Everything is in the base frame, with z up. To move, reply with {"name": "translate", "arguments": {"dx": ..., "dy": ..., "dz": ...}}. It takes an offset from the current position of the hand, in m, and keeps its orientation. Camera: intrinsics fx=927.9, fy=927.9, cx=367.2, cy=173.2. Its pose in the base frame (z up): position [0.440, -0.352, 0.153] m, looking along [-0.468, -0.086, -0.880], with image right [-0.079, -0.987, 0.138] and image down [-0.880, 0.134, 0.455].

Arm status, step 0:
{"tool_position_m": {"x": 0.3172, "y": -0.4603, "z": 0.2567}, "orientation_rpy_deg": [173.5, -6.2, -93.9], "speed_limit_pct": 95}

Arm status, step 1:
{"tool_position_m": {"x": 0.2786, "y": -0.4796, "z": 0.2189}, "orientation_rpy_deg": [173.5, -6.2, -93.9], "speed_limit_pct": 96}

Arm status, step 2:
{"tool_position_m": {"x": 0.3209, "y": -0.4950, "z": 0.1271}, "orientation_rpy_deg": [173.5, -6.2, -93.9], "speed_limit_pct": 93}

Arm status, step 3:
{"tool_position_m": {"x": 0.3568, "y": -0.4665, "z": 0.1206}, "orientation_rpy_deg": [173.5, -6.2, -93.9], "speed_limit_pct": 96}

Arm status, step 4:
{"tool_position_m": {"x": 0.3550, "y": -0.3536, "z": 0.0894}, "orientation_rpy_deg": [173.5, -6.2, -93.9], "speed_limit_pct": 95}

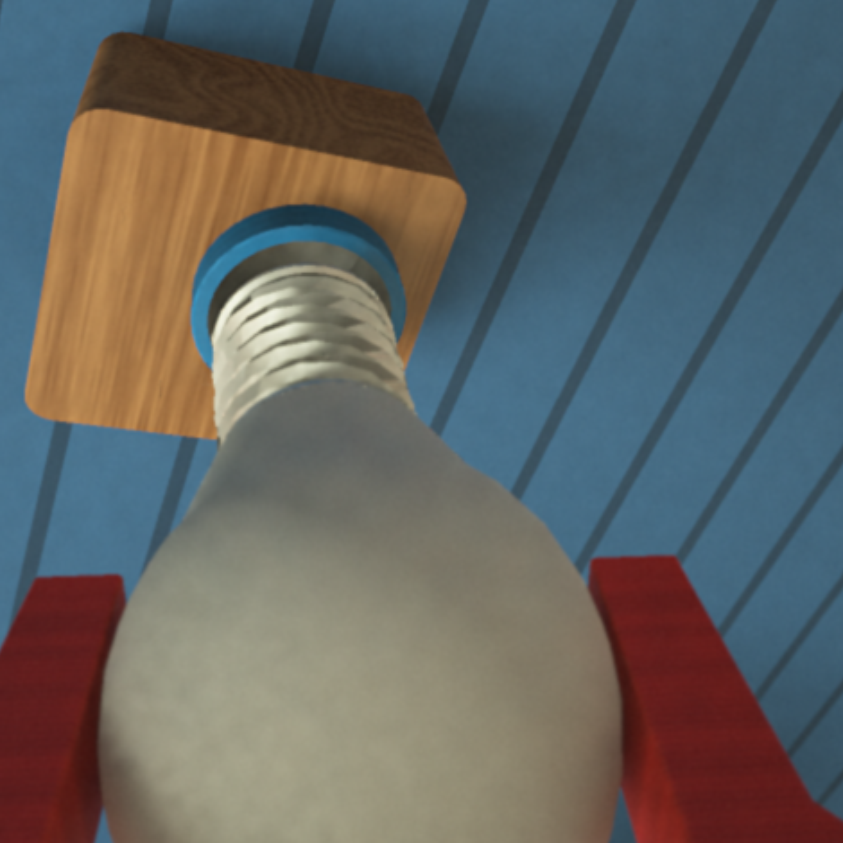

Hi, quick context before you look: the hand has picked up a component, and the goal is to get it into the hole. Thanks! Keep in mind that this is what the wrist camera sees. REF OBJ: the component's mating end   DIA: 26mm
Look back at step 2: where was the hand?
{"x": 0.3209, "y": -0.4950, "z": 0.1271}
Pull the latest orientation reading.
[173.5, -6.2, -93.9]
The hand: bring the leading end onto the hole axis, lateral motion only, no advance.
{"name": "translate", "arguments": {"dx": -0.0006, "dy": -0.0001, "dz": 0.0000}}
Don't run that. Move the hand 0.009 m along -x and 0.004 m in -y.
{"name": "translate", "arguments": {"dx": -0.0090, "dy": -0.0040, "dz": 0.0000}}
